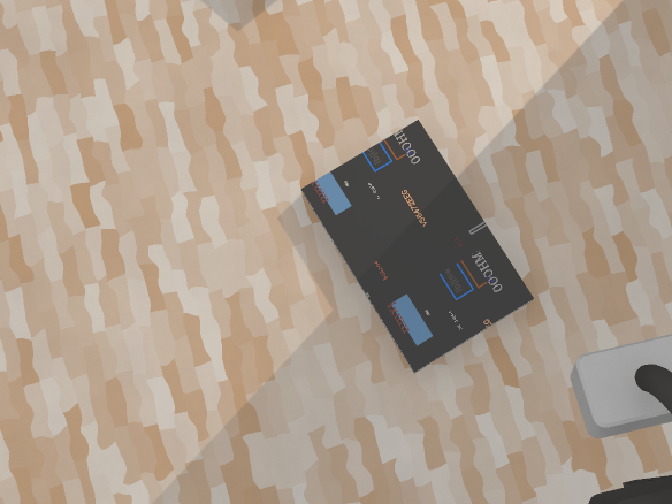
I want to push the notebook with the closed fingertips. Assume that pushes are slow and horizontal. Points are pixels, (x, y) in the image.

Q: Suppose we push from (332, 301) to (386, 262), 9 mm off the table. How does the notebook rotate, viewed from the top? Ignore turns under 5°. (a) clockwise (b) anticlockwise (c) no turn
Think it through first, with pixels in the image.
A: In the image, it goes mostly right.
The center of mass is at (416, 244).
The push's line passes through the center of mass.
Pushing right, through the center of mass, slides it with almost no turn.
Answer: c
